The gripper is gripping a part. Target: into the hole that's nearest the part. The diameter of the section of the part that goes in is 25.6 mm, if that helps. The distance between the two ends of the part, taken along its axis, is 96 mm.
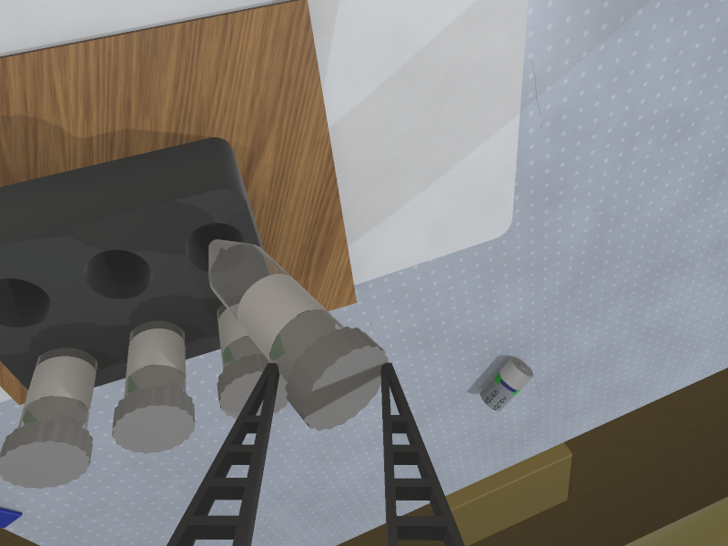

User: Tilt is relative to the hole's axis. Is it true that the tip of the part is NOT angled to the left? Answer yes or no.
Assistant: no
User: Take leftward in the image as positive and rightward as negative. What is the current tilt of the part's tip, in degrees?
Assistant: 20°
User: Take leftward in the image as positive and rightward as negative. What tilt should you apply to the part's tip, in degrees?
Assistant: -20°
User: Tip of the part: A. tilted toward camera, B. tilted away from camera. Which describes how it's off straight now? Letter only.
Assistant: B
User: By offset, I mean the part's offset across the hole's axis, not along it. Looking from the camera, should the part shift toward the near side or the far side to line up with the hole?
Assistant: Far side
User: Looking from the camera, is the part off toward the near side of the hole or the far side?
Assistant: Near side
